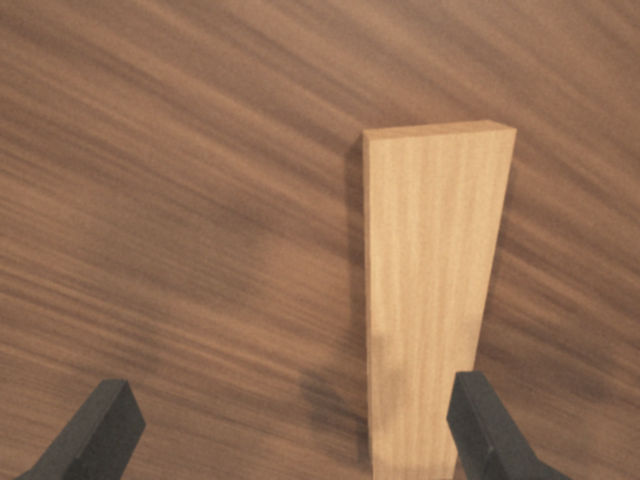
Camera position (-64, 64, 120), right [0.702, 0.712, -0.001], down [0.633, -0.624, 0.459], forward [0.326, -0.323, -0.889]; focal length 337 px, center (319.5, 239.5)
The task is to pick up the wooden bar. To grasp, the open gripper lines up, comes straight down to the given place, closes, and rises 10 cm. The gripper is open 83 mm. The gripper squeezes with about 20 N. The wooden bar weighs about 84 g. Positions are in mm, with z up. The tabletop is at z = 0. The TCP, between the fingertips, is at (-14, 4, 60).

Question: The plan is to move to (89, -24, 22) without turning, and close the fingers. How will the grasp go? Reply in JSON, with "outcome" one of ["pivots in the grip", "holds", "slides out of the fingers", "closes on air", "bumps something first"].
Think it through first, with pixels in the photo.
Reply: Open fingertips: (328, 458) and (497, 455)
Their height above the table: 22 mm
Way in: clear.
Between the pads: nothing. They close 3 mm short of it.
Answer: {"outcome": "closes on air"}

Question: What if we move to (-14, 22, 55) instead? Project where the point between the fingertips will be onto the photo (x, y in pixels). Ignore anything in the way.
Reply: (341, 349)

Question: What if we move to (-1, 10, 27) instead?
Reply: (336, 327)
